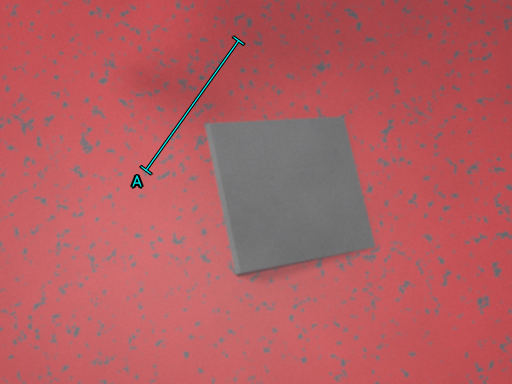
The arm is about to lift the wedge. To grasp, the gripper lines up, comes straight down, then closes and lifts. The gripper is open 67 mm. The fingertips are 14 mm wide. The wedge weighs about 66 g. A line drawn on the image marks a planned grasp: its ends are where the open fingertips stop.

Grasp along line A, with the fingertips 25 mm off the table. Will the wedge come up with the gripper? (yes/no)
no

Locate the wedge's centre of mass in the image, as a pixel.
(273, 195)
